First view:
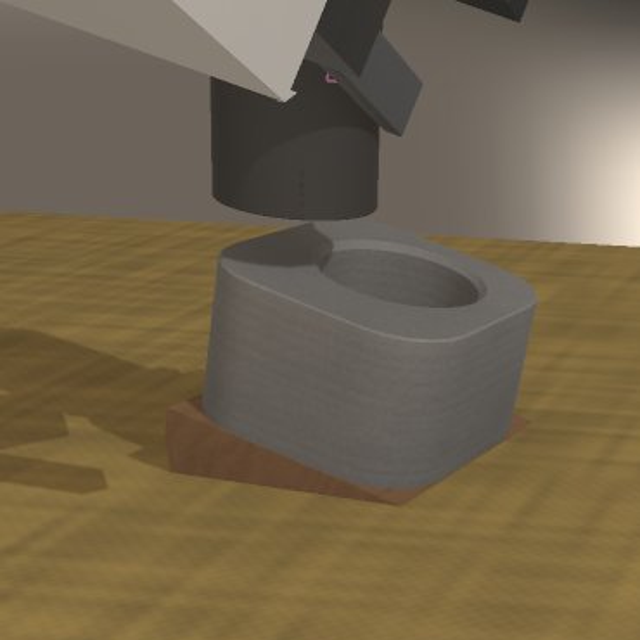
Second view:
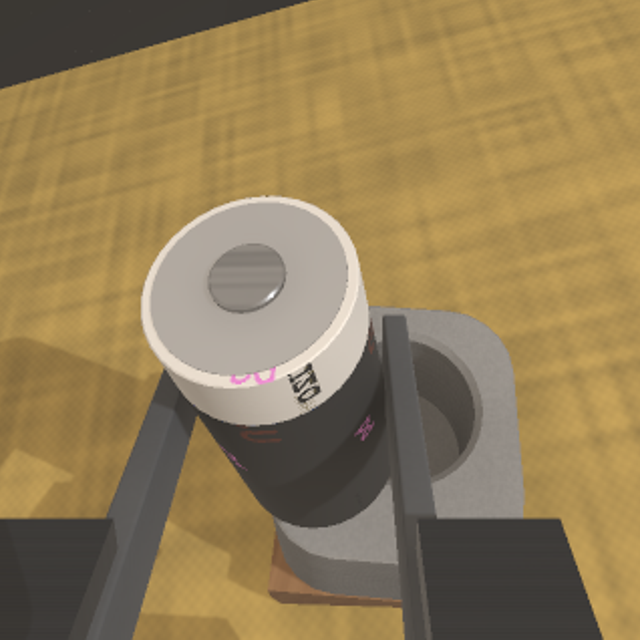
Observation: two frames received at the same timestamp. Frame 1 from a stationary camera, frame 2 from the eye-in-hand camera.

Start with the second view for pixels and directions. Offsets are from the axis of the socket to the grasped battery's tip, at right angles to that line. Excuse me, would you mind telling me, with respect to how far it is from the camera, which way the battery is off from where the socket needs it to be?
Too near the camera
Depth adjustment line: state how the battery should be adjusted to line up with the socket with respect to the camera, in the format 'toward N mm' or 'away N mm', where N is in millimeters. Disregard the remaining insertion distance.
away 12 mm
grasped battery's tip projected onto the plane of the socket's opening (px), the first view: (288, 258)
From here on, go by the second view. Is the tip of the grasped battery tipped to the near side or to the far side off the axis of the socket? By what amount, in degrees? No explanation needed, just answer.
0 degrees
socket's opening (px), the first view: (401, 272)
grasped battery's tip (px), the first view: (296, 202)
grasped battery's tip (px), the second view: (319, 444)
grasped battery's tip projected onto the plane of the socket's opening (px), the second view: (320, 465)
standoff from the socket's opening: 10 mm
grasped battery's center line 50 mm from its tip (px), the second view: (248, 280)
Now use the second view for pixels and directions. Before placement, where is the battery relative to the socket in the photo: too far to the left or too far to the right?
It's too far to the left.
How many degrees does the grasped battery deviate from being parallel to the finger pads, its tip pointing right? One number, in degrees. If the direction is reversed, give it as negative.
8
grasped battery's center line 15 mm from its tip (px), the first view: (296, 111)
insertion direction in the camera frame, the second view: [0.00, 0.66, 0.75]
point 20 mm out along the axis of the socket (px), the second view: (409, 353)
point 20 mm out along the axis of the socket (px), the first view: (419, 163)
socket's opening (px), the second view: (402, 403)
